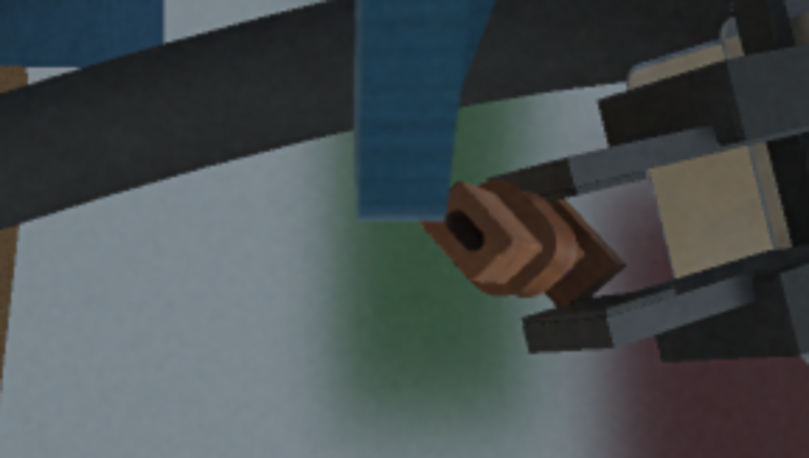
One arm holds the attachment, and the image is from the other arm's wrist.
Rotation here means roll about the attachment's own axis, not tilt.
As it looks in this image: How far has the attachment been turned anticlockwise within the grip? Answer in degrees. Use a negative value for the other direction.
29
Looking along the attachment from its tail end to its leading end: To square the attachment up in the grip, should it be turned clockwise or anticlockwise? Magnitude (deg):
anticlockwise, 29 degrees
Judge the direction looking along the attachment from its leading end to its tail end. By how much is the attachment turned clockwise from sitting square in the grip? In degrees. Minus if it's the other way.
-29
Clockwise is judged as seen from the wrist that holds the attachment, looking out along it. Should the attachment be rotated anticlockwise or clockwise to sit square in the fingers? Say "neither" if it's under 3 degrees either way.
anticlockwise
